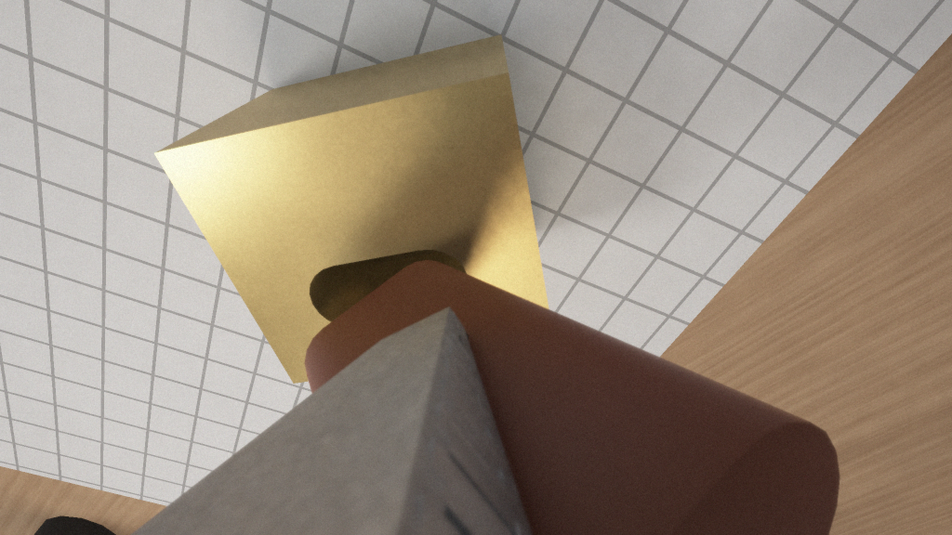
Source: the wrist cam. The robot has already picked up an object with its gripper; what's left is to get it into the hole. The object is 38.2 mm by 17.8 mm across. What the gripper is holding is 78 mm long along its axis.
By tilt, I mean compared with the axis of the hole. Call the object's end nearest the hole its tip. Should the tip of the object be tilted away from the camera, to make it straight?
No
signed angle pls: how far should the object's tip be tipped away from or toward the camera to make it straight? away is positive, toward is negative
-29°
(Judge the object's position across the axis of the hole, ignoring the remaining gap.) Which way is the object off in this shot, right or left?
It's off to the right.
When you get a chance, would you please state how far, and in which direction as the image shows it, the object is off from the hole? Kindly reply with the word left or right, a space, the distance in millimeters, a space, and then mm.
right 2.3 mm
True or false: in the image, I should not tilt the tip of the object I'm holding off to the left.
True
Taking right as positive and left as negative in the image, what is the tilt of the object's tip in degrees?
-18°
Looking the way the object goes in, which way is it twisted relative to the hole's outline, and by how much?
Counterclockwise, 16°
